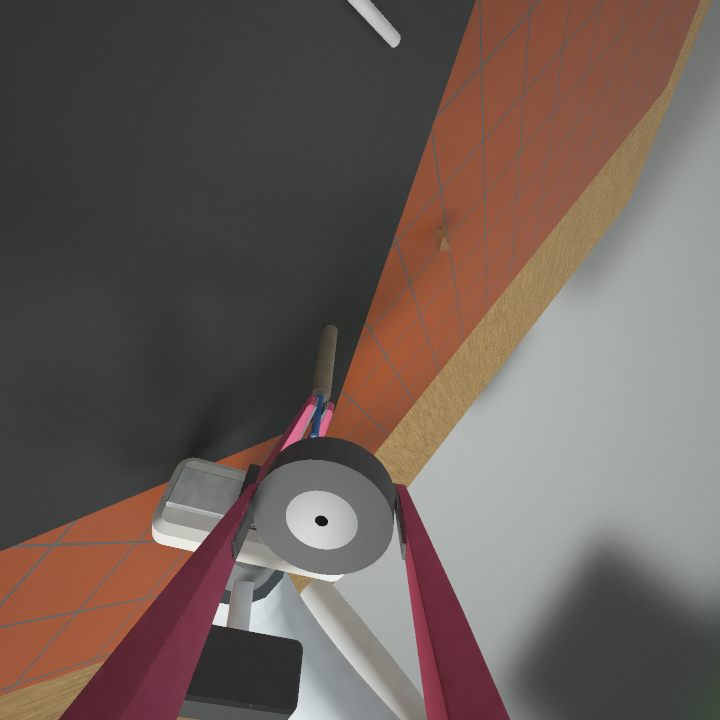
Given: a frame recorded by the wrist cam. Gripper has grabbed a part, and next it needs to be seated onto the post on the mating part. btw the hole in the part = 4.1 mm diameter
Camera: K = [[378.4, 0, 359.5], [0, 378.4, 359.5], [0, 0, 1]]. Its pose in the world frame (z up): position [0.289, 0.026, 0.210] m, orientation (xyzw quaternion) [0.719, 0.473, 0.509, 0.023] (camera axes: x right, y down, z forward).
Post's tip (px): (314, 437)
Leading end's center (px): (330, 491)
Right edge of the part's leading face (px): (394, 504)
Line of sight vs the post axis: 43°
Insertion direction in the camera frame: [0.00, -0.52, 0.86]
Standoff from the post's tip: 26.5 mm
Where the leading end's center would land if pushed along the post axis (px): (334, 437)

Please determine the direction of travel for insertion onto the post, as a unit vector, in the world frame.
[0.31, 0.67, -0.68]

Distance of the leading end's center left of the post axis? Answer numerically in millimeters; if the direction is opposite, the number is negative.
-7.9

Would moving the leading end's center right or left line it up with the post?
Left

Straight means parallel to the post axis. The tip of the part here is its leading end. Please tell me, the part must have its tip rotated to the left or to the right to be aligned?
To the left.

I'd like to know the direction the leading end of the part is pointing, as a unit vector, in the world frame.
[0.49, 0.69, -0.54]

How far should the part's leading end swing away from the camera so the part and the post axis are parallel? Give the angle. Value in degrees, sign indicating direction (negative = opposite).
-10

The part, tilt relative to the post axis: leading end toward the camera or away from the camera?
Away

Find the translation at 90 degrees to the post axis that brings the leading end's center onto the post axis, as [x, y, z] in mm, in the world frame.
[-0.2, -5.7, -5.7]

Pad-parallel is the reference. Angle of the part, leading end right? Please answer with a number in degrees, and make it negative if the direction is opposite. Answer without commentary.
7
